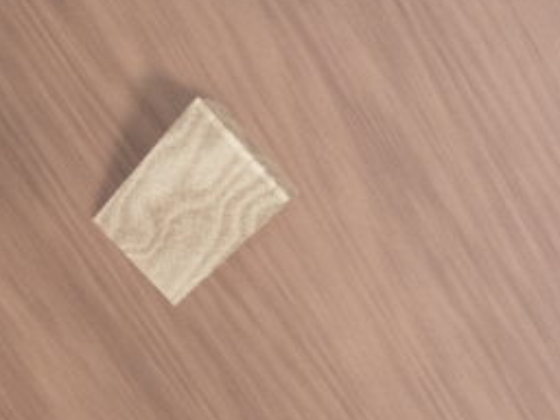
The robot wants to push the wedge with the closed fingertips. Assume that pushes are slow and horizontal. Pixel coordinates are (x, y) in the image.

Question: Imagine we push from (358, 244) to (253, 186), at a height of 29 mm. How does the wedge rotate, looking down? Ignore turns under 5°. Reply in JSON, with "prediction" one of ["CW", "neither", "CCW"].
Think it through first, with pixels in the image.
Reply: In the image, it goes mostly left.
The center of mass is at (208, 191). Projected to the push's height, it's at (196, 194).
The push's line passes above the center of mass.
Pushing left, above the center of mass, turns it counterclockwise.
Answer: {"prediction": "CCW"}
